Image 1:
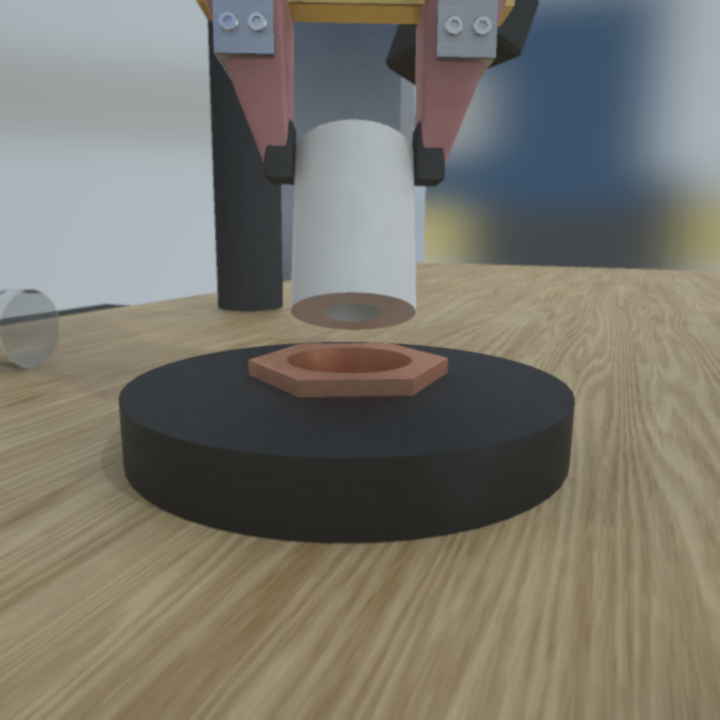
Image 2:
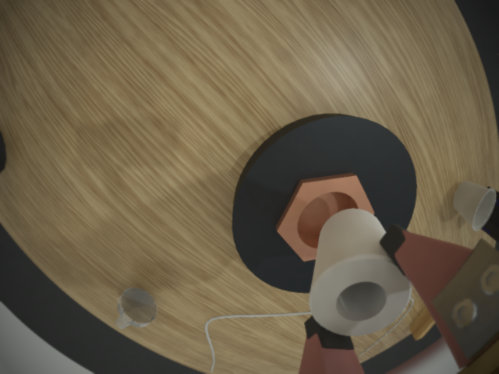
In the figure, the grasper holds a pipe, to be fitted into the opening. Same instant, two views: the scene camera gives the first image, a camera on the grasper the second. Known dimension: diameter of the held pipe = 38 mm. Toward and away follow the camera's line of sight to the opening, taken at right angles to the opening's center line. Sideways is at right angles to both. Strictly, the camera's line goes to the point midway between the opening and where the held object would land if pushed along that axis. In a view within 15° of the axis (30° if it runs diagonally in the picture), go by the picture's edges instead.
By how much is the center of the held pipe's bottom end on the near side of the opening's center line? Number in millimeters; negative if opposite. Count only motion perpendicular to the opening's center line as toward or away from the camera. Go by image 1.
9.0

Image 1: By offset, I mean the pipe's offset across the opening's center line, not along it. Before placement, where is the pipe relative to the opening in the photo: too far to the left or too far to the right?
It's too far to the right.

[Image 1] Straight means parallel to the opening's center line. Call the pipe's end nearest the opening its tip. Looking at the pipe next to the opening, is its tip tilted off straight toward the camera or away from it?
Its tip is tilted off toward the camera.

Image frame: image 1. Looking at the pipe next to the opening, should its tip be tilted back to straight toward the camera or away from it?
Its tip should be tilted back away from the camera.
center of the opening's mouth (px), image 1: [349, 359]
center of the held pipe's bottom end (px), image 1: [353, 312]
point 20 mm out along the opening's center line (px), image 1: [349, 297]
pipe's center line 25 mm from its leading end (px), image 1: [353, 236]
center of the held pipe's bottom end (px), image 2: [351, 240]
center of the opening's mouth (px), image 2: [329, 222]
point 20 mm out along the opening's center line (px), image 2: [341, 241]
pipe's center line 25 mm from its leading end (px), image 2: [355, 262]
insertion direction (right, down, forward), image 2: [-0.04, -0.38, 0.92]
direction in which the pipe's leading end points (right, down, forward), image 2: [0.34, -0.18, 0.92]
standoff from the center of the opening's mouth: 16.2 mm
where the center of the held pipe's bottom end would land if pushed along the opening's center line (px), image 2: [341, 225]
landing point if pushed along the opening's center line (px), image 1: [353, 365]
